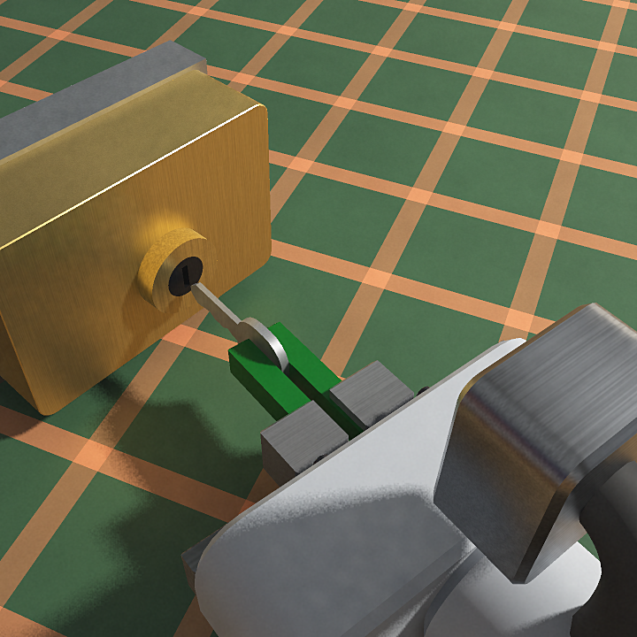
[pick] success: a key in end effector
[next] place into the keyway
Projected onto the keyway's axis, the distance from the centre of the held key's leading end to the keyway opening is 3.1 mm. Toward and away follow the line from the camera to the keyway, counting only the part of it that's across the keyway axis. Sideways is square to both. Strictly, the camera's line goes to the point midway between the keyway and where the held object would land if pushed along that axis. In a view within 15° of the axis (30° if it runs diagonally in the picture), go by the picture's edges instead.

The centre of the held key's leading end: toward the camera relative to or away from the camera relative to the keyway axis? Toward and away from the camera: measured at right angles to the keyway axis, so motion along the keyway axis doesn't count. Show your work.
Tip at x=193, y=287, keyway at x=185, y=276
Gap along the axis ≈ 3.1 mm
Pushed straight in, it lands at x=186, y=282
Its miss has a component of 4.3 px away from the camera
Scale that way ≈ 1.86 px/mm
Offset = 4.3 / 1.86 = 2.3 mm
Final answer: away
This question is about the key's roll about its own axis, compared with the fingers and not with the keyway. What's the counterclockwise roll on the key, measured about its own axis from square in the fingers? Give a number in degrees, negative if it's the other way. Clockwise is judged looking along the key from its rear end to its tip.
0
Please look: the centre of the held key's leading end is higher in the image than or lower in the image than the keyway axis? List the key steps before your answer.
Tip at x=193, y=287, keyway at x=185, y=276
Gap along the axis ≈ 3.1 mm
Pushed straight in, it lands at x=186, y=282
Its miss has a component of 4.5 px down in the image
Scale that way ≈ 3.14 px/mm
Offset = 4.5 / 3.14 = 1.4 mm
Final answer: lower
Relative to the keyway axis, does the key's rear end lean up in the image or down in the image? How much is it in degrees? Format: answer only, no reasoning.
down, 6 deg
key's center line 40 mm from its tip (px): x=274, y=363
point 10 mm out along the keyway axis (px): x=207, y=291
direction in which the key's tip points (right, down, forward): [-0.67, -0.58, 0.47]
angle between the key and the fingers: 6 deg
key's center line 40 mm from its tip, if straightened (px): x=284, y=352
